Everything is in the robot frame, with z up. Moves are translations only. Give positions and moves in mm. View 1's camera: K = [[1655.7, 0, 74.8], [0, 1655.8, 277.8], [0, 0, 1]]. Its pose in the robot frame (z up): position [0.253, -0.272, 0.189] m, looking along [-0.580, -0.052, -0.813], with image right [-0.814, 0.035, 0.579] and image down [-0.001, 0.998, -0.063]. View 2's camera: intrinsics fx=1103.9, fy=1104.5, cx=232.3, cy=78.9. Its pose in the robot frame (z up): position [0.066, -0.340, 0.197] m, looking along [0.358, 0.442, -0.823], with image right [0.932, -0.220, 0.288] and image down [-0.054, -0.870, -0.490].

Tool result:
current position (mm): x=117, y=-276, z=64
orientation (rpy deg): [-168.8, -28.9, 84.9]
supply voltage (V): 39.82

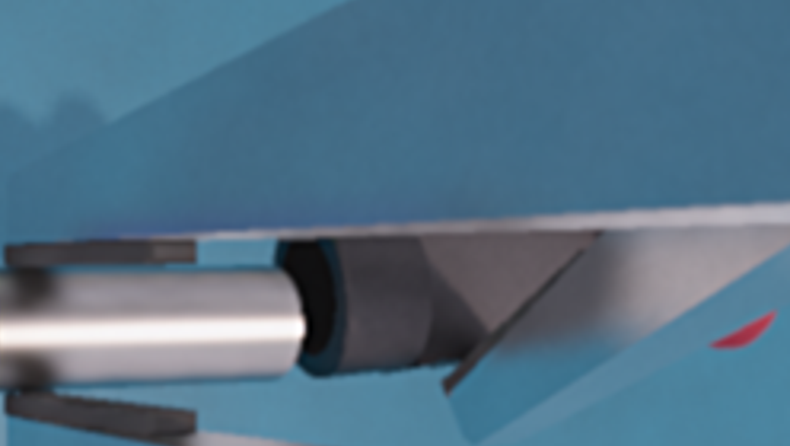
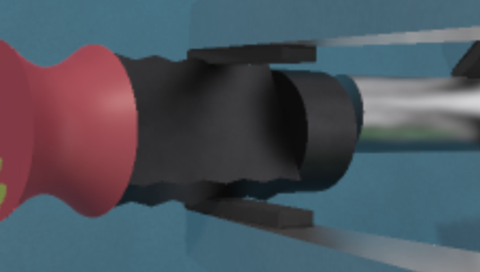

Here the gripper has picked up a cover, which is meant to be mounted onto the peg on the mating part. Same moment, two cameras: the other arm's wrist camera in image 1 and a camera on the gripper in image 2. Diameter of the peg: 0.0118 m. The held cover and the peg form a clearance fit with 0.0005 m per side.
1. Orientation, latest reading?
[-168.8, -28.9, 84.9]
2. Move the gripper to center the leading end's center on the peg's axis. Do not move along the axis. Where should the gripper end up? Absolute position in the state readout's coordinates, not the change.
x=117, y=-273, z=64
